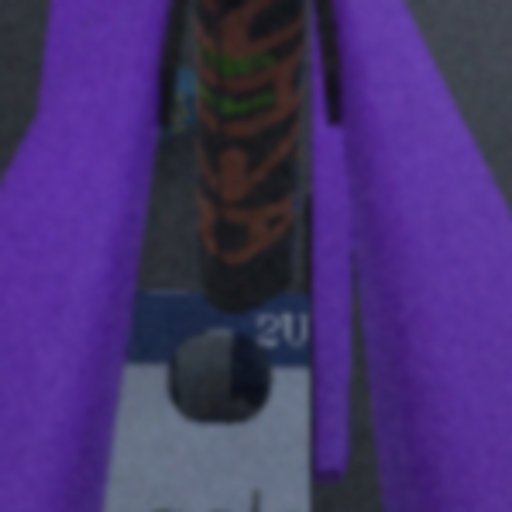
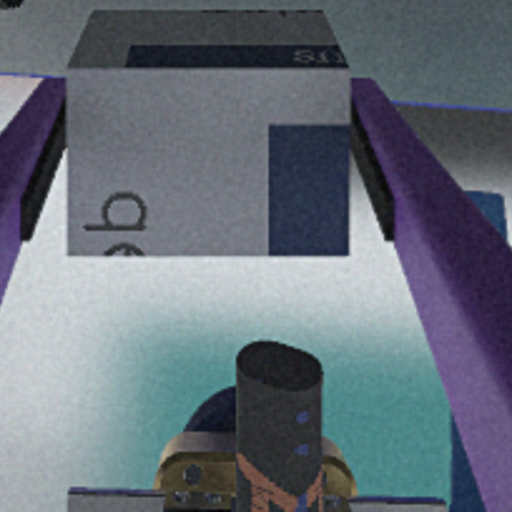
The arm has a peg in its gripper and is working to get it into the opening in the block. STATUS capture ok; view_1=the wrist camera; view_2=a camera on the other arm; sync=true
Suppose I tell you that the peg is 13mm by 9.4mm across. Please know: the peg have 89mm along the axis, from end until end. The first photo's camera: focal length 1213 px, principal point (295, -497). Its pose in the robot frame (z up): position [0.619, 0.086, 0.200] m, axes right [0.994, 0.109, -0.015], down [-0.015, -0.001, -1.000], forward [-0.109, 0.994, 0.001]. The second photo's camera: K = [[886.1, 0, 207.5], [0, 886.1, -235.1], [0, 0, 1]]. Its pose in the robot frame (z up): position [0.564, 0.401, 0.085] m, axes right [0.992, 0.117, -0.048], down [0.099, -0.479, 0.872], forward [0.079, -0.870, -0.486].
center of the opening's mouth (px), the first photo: (219, 376)
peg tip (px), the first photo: (247, 271)
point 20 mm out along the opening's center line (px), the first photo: (220, 298)
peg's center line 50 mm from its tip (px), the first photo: (251, 20)
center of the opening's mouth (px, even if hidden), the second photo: (254, 215)
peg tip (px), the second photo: (279, 364)
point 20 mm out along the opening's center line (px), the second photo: (254, 347)
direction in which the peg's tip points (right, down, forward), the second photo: [0.01, -1.00, 0.00]
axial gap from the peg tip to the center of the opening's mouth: 20 mm
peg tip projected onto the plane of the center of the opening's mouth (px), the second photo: (279, 227)
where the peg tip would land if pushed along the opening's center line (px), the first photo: (245, 351)
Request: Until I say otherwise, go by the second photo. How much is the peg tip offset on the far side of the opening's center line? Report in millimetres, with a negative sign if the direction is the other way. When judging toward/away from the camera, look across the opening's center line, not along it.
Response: -3
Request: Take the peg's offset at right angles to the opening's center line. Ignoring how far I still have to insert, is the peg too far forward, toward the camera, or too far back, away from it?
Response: It's too far forward.
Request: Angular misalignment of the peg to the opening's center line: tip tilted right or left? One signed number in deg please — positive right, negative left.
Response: 0.3
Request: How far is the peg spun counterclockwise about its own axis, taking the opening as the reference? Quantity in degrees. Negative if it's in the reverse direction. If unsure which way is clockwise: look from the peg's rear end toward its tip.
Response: 27.7
